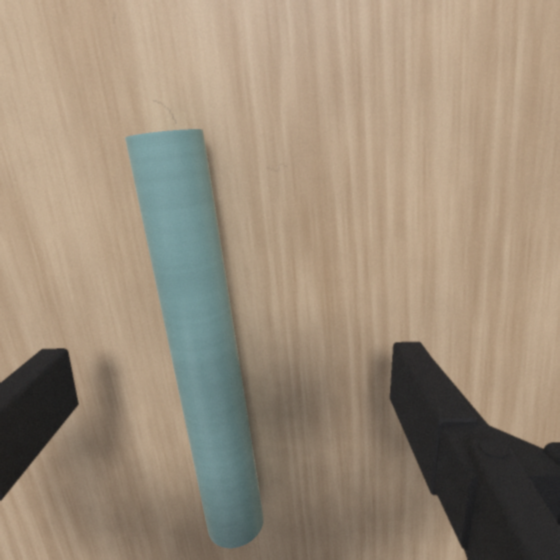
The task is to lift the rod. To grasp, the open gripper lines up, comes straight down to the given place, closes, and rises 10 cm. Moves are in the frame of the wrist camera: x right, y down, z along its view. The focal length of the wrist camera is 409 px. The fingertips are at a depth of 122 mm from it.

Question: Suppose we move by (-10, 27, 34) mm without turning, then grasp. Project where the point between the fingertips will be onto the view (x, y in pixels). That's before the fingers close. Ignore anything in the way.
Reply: (217, 423)

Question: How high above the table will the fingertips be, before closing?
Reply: 8 mm

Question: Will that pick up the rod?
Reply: Yes.
